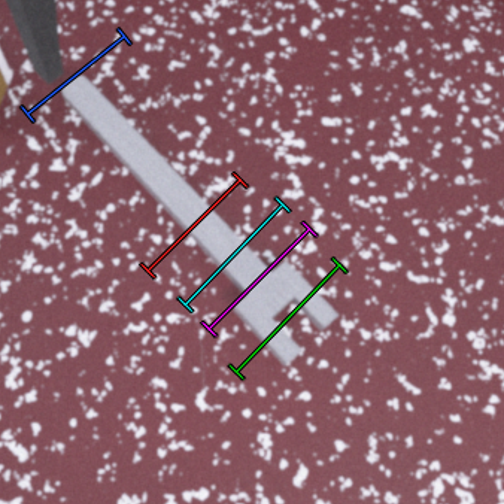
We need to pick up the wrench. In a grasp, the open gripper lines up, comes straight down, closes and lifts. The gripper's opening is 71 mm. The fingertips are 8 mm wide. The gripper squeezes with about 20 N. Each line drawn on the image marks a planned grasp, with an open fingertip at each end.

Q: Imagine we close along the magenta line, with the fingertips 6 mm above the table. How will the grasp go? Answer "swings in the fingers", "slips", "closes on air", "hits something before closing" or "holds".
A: holds
